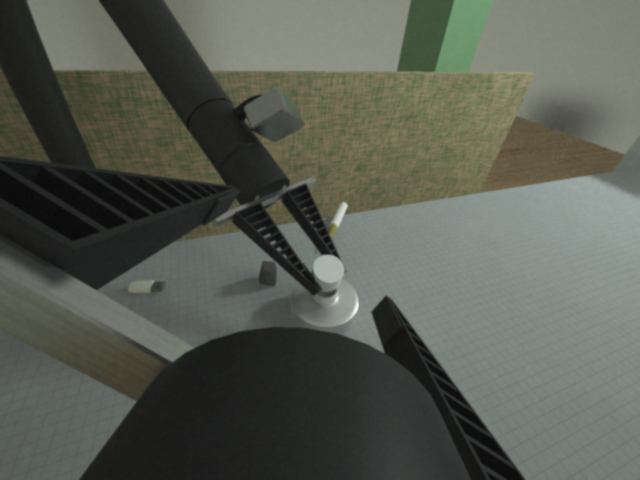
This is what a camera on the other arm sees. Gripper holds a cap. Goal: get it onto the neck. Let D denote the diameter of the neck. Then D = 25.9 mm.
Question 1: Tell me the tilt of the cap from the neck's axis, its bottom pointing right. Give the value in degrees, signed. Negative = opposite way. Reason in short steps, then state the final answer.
Bottom at (325, 278)
10 mm back along its center line: (327, 273)
If it were straight, that would be at (326, 270)
The difference has a component of 1.2 px right
At about 1.04 px/mm, that's 1.2 / 1.04 = 1.2 mm
Its top leans asin(1.2 / 10) = 7° that way, so its bottom points left
=> -7
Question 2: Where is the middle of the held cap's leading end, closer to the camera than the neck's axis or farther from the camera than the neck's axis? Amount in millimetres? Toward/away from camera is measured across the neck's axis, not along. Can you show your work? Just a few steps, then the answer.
Bottom at (325, 278), neck at (325, 289)
Gap along the axis ≈ 16.6 mm
Pushed straight on, it lands at (324, 289)
Its miss has a component of 0.3 px closer to the camera
Scale that way ≈ 0.74 px/mm
Offset = 0.3 / 0.74 = 0.4 mm
=> Closer, 0.4 mm
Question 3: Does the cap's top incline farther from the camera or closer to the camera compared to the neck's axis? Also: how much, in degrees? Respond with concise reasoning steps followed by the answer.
If it were straight, the cap would be seen about 44° from end-on
It's seen about 28° from end-on
Its top leans 44 - 28 = 16° closer to the camera, so its bottom points farther from the camera
=> Closer, 16°
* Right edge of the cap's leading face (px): (339, 280)
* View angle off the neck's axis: 41°
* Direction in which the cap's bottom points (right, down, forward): [-0.15, 0.56, 0.82]
